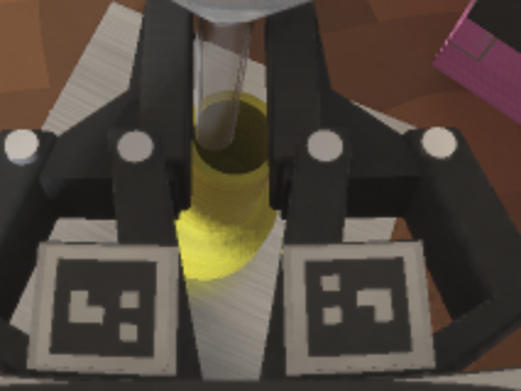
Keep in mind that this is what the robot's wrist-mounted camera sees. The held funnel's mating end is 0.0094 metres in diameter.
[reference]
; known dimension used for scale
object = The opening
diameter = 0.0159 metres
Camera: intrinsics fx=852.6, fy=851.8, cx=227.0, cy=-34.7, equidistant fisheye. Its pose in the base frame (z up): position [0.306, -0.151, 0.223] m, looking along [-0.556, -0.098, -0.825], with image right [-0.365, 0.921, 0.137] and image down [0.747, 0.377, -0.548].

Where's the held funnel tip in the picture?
(214,133)
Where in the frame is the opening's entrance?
(233,136)
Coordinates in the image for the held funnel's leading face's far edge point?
(220,118)
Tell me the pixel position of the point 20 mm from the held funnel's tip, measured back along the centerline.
(219,78)
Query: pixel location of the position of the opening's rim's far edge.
(245,102)
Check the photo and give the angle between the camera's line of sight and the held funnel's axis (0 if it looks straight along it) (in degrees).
29
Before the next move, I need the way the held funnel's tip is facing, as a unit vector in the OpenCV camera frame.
[-0.06, 0.64, 0.76]
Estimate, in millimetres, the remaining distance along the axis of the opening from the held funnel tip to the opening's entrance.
0.6 mm
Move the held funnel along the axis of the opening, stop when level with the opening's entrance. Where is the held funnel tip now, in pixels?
(214,135)
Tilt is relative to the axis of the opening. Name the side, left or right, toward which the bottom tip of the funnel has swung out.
right
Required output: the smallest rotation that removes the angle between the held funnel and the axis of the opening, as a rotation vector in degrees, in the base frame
[-7, 5, 0]
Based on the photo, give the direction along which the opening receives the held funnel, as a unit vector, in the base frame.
[0.00, 0.00, -1.00]
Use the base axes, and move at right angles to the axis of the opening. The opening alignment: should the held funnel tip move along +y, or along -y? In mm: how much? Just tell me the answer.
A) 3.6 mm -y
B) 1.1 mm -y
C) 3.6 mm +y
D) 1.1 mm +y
C
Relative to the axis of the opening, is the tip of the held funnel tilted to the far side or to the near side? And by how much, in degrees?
5° to the near side
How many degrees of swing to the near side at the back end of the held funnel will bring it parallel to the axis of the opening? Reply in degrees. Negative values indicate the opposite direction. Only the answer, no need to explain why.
5
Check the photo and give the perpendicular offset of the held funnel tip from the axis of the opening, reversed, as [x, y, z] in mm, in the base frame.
[-1.3, 3.6, 0.0]
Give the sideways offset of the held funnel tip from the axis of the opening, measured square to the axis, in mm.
3.8
